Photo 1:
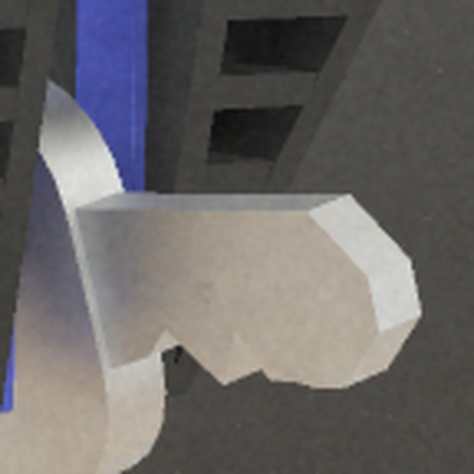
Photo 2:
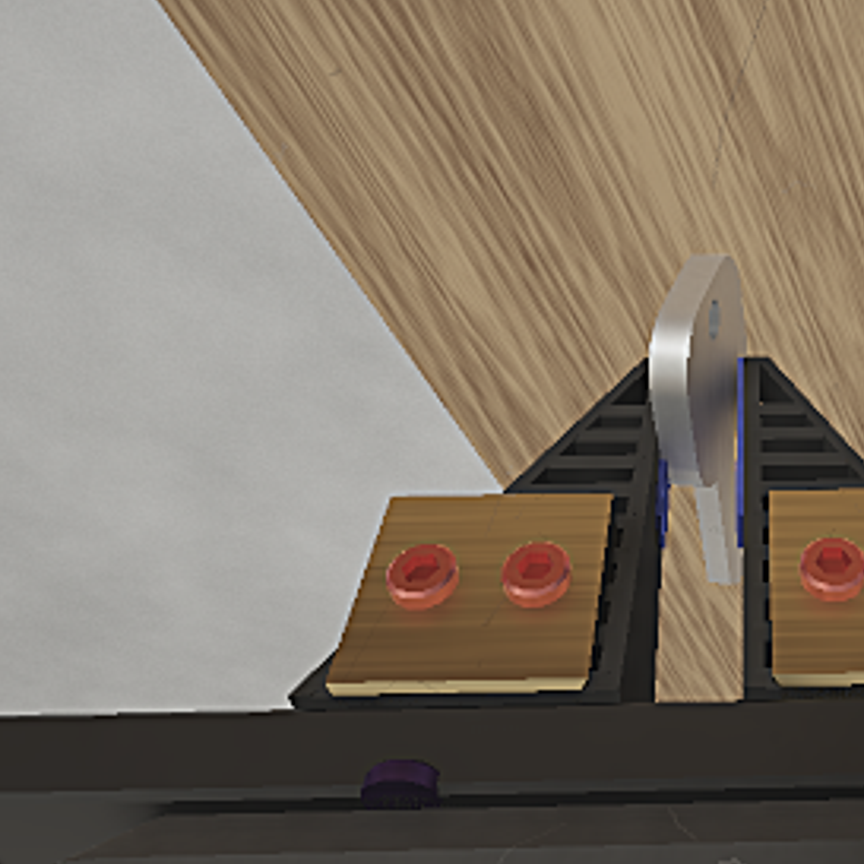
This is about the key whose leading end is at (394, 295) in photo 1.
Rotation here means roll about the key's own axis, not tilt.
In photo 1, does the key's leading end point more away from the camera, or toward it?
toward
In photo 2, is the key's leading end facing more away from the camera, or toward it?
away
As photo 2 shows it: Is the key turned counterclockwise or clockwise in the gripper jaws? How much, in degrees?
13° clockwise
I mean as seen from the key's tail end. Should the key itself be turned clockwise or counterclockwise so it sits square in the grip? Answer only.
counterclockwise
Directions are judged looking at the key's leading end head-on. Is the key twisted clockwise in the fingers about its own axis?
no
